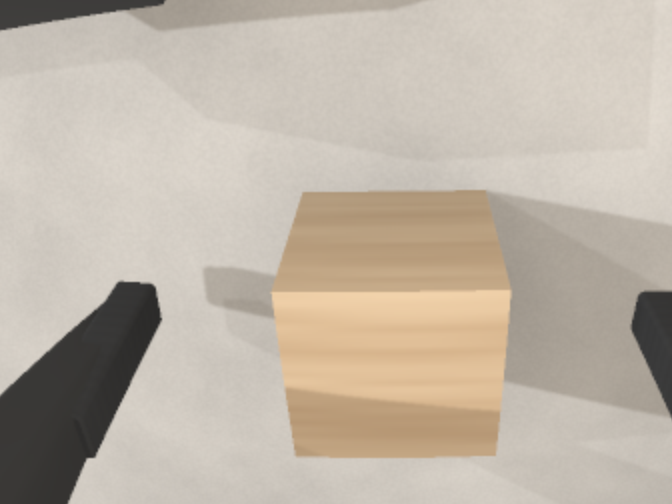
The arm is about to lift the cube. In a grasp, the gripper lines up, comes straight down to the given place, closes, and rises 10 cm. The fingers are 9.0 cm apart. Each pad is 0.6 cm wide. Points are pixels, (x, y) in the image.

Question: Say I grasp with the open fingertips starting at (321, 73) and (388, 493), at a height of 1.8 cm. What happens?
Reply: It's held firmly, and lifts cleanly.
